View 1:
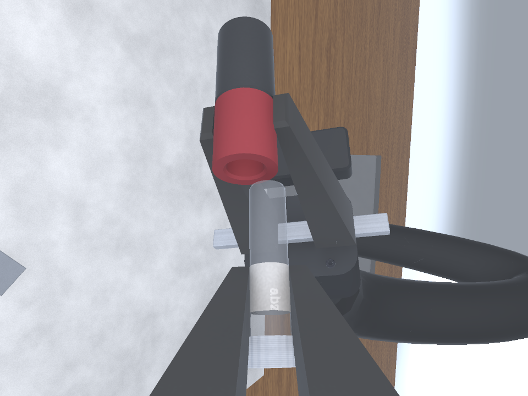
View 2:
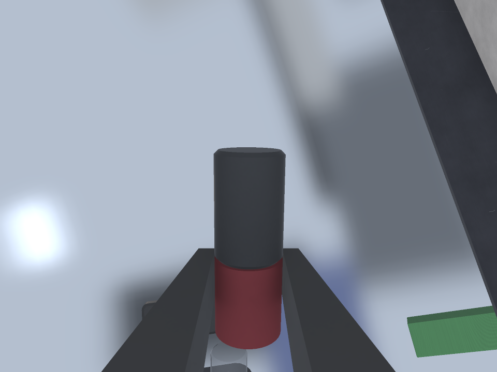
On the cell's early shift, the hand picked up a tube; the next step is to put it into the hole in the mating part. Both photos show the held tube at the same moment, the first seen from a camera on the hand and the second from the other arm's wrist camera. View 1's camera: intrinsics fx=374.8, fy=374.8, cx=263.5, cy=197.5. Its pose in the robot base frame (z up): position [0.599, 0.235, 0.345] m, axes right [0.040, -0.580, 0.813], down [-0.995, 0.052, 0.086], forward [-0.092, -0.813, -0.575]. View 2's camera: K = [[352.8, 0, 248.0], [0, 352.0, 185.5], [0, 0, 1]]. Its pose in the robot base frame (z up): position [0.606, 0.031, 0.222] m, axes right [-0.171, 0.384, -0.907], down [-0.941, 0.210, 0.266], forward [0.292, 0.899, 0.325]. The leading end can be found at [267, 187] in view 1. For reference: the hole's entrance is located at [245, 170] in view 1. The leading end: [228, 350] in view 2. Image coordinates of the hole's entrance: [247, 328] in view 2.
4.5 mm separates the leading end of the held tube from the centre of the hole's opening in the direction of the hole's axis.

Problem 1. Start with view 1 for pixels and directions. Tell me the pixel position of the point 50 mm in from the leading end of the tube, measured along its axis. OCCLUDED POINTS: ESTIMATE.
[271, 356]

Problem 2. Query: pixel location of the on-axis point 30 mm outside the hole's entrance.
[245, 263]

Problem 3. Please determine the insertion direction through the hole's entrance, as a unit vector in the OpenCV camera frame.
[-0.02, -0.91, 0.41]

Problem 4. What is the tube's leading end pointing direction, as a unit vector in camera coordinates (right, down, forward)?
[-0.02, -0.92, 0.40]

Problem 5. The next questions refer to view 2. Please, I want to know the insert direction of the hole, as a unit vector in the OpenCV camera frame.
[0.01, -0.98, -0.19]

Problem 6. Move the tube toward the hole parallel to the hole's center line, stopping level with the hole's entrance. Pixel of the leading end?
[228, 337]

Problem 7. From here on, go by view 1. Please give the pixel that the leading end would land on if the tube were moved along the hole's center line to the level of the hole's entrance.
[266, 174]

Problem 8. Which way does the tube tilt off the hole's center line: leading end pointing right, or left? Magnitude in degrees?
0 deg

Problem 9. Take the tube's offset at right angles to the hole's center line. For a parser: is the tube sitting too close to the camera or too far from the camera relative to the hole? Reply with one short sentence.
It is too far from the camera.

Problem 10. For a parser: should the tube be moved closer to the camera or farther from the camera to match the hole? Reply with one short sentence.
It should be moved closer to the camera.

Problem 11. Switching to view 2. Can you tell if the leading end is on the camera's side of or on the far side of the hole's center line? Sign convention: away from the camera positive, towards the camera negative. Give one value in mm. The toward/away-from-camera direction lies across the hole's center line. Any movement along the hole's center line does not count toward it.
-4.7

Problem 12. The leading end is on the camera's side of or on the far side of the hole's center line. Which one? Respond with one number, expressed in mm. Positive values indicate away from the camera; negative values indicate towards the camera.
-4.7
